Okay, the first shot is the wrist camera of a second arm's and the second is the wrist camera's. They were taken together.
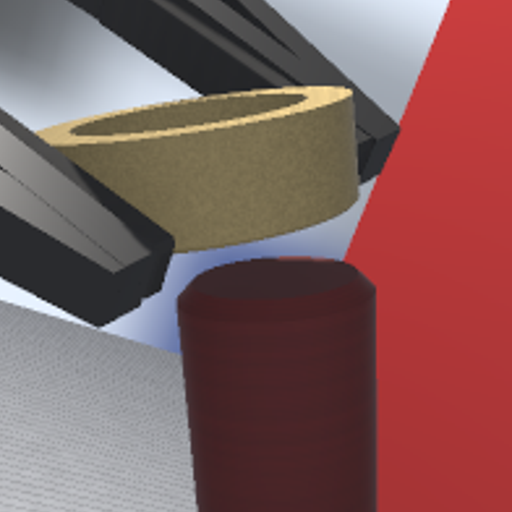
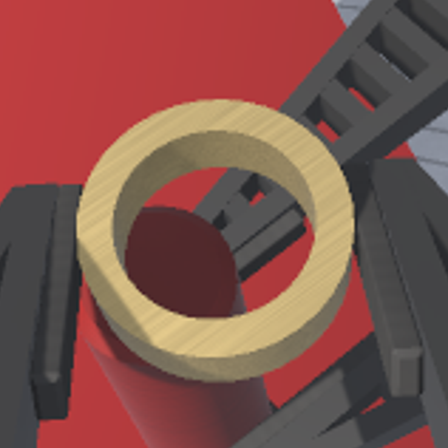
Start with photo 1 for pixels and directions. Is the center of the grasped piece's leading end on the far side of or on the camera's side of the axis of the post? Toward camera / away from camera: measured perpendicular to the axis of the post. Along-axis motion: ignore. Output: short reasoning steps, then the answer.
Photo 1: leading end at [202, 217], post at [274, 276]
Photo 2: leading end at [220, 253], post at [149, 276]
Let g be the gap along the axis, d the offset away from photo 1's camera, and s the offset to the right in photo 1
s ≈ -5.3 mm
In photo 1 it looks 4.6 mm out along the axis: 0.97 g + 0.24 d + 0.01 s = 4.6
In photo 2 it looks 6.6 mm across the axis (right is positive): -0.95 d - 0.31 s = 6.6
Solving: g = 6.1 mm, d = -5.2 mm
Answer: camera's side
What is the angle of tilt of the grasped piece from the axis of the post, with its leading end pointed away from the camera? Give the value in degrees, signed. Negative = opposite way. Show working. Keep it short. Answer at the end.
Leading end at [202, 217]
10 mm back along its center line: [182, 71]
If it were straight, that would be at [190, 71]
The difference has a component of 0.1 px away from the camera
At about 1.2 px/mm, that's 0.1 / 1.2 = 0.1 mm
Its tail end leans asin(0.1 / 10) = 1° that way, so its leading end points towards the camera
Answer: -1
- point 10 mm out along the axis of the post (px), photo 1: [267, 146]
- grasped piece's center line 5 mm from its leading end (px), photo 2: [215, 231]
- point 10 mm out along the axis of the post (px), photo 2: [131, 231]
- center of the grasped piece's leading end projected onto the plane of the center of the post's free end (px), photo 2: [227, 280]
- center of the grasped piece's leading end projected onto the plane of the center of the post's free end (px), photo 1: [209, 298]
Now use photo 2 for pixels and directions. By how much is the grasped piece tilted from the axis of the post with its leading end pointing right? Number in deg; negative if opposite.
-1
